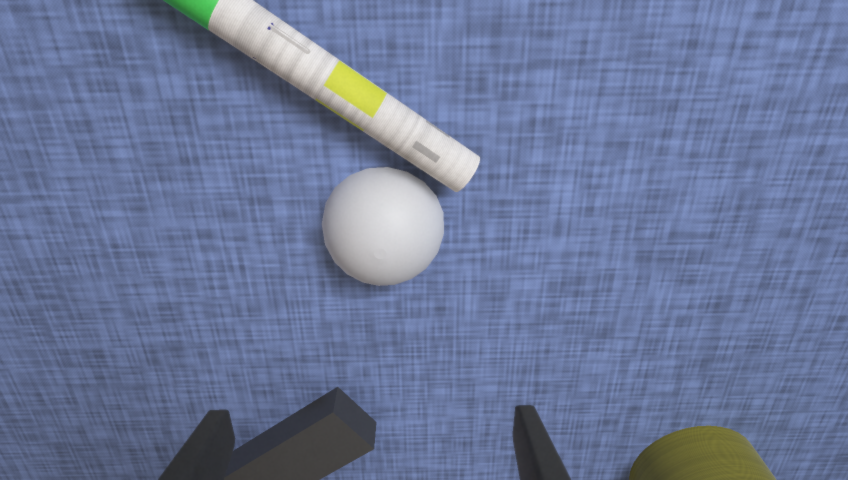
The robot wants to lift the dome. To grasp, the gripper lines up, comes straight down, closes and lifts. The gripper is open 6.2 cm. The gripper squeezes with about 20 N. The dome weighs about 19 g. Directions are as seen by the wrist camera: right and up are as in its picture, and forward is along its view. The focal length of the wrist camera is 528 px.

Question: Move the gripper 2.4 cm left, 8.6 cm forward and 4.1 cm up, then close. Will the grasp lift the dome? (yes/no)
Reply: no

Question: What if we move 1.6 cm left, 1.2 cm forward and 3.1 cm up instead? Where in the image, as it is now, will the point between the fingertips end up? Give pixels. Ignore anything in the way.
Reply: [314, 279]

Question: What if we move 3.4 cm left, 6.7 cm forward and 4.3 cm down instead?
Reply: [292, 479]

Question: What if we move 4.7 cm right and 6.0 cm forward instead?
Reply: [529, 362]
